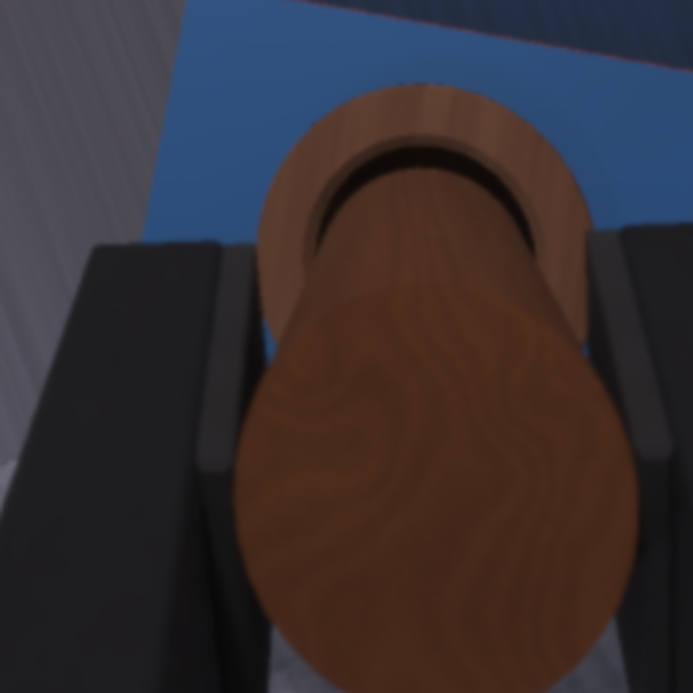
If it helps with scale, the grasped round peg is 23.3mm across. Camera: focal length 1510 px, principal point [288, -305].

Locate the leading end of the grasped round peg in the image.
[424, 280]
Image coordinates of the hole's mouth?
[424, 261]
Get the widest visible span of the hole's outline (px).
237
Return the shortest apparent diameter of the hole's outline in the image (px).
220
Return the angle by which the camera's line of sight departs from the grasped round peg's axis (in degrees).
9
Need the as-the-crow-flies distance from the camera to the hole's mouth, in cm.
18.4 cm
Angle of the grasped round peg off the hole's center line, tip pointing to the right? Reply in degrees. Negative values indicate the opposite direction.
-4
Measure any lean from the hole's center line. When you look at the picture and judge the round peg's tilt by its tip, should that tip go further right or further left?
The tip should go further right.
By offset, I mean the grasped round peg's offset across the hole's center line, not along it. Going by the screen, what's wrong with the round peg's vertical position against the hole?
It's low
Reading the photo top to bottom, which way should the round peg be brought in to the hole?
Toward the top
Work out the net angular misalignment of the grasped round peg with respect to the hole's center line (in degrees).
4
